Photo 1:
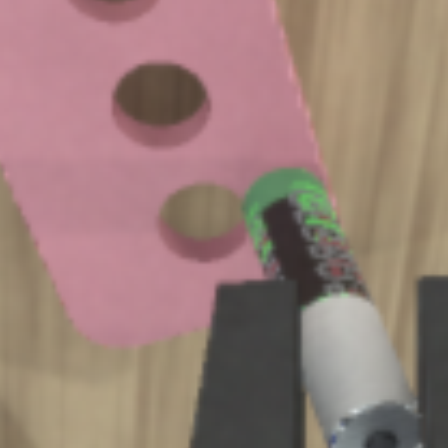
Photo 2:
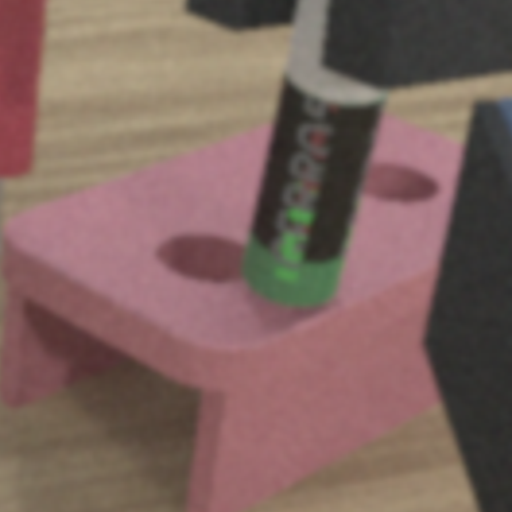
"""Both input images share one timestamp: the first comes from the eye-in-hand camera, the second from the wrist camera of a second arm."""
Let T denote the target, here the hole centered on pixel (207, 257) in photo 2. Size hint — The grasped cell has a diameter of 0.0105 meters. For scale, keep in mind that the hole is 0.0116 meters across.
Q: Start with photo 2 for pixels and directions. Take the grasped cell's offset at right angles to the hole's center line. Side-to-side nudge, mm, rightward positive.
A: -9.0 mm
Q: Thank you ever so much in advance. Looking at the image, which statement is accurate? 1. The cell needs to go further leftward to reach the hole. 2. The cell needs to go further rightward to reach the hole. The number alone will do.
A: 1
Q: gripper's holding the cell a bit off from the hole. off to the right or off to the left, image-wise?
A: to the right
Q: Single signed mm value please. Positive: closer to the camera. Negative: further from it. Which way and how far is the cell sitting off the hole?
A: 5.3
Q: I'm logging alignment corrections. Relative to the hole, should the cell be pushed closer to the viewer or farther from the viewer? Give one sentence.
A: It should be pushed farther from the viewer.
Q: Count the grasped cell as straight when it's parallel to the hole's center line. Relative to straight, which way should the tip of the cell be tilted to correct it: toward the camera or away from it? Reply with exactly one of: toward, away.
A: toward
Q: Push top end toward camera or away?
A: away
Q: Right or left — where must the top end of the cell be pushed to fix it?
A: It must be pushed to the left.
